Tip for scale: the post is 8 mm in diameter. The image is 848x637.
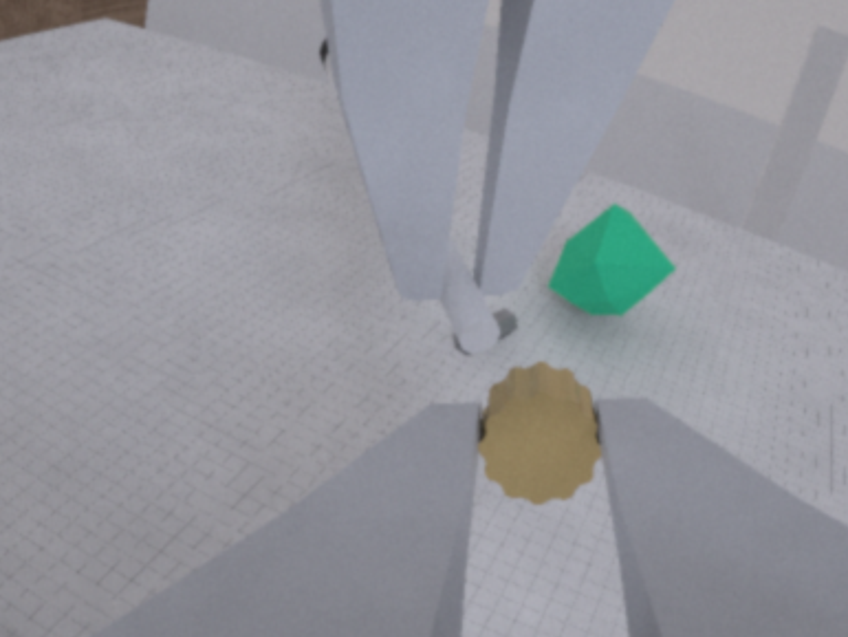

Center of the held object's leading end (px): (539, 415)
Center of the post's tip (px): (480, 337)
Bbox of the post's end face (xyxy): [460, 321, 499, 352]
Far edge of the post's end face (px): (486, 349)
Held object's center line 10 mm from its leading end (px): (540, 438)
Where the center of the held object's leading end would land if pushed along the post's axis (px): (493, 324)
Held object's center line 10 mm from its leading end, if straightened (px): (561, 458)

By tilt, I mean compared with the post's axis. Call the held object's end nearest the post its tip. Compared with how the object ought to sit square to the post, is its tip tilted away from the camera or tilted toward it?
Away from the camera

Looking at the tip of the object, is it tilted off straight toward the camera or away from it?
Away

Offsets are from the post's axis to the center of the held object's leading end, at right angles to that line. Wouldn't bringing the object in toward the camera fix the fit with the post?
No

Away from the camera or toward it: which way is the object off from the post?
toward

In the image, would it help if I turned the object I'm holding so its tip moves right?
No

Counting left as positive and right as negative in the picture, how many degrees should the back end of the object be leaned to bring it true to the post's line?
-10°
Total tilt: 34 deg
